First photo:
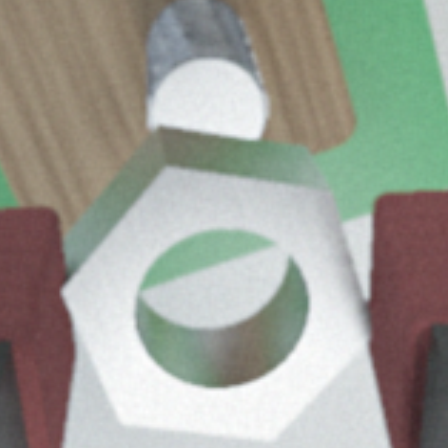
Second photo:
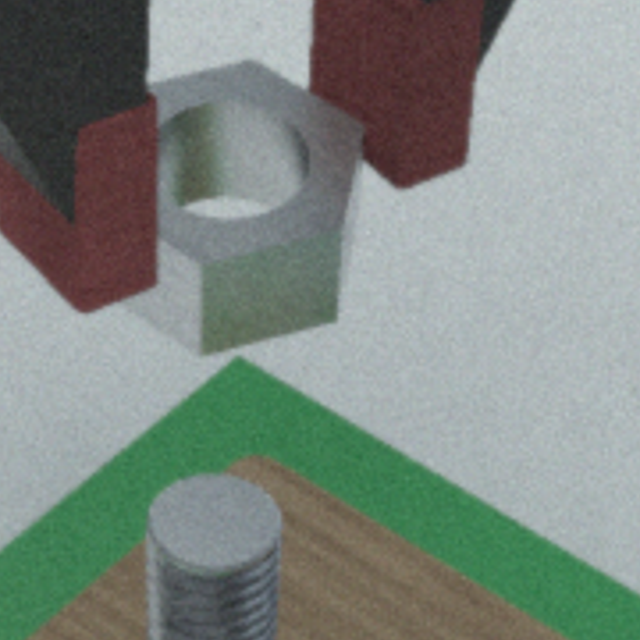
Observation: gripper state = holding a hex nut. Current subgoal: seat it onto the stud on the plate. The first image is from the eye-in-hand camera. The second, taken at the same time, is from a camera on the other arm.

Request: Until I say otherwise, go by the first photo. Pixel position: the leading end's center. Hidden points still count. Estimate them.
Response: (208, 255)
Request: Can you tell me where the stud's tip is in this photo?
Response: (208, 114)
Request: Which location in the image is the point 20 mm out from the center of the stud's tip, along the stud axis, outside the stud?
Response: (216, 173)
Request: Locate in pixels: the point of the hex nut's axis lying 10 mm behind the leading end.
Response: (218, 295)
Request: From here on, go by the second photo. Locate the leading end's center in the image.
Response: (226, 254)
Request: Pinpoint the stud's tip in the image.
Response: (214, 519)
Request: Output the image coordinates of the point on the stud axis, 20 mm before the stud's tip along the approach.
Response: (216, 394)
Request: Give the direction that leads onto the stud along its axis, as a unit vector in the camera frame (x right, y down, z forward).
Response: [-0.02, 0.62, 0.79]
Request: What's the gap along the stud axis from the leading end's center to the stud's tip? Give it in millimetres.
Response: 38.2 mm
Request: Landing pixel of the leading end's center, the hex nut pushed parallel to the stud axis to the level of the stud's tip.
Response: (221, 505)
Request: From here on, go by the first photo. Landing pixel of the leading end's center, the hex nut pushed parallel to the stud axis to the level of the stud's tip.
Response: (193, 126)
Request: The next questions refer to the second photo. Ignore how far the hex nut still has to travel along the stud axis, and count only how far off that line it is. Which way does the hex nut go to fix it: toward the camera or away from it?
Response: Toward the camera, 2.3 mm.
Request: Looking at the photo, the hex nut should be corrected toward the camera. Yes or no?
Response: Yes
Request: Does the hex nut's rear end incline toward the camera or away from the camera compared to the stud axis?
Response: toward
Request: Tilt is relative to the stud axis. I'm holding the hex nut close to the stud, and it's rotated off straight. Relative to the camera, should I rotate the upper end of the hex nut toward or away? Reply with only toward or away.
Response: away
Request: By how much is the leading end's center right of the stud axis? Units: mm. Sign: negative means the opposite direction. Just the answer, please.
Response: 0.8
